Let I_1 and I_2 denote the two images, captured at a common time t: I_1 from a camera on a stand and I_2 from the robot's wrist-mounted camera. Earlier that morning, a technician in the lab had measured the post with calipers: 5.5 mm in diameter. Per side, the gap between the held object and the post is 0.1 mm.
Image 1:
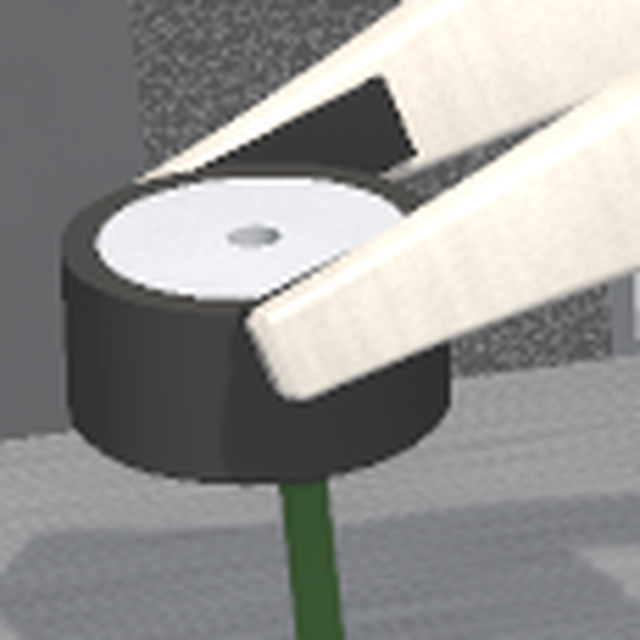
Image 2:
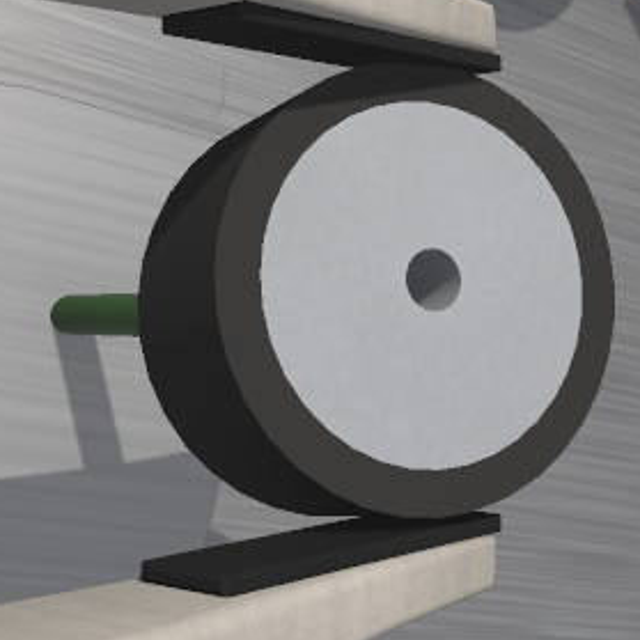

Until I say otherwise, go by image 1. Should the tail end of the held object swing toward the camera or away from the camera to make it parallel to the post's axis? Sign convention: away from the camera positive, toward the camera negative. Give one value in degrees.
+5

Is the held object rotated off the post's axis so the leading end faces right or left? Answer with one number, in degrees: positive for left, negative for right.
+4

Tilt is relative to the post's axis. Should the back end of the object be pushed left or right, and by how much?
Left, 4°

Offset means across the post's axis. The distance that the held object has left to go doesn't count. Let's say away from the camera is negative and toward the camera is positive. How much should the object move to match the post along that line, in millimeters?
-2 mm

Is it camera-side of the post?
Yes.

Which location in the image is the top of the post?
(303, 479)

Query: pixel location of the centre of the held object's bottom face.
(259, 407)

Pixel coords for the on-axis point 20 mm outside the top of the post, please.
(284, 305)

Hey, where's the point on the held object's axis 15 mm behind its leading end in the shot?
(255, 280)

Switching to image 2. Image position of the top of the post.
(257, 315)

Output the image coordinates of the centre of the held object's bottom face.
(336, 305)

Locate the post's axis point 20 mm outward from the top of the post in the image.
(349, 315)

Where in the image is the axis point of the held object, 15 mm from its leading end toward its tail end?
(407, 286)

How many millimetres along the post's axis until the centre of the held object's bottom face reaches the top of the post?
9 mm

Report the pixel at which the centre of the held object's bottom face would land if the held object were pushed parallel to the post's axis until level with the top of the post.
(294, 305)

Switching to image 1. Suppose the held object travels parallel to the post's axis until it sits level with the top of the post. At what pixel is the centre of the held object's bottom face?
(268, 489)

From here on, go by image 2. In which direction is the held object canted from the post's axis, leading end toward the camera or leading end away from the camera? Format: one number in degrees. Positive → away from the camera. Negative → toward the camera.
+2

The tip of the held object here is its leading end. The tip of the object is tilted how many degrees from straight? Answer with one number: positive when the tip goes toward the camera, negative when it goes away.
-2°

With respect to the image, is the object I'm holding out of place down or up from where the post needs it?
up

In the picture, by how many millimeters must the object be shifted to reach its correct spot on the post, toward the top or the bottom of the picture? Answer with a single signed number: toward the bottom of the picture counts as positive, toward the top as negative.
+1 mm
